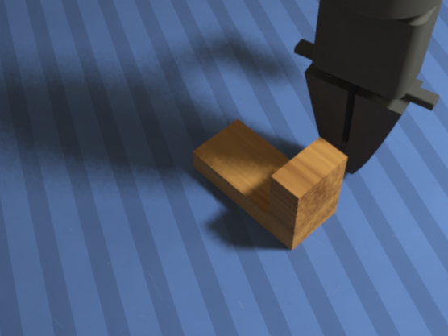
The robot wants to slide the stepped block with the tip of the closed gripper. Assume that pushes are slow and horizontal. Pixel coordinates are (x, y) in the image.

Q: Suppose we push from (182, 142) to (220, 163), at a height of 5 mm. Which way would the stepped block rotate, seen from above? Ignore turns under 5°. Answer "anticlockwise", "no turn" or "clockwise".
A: no turn
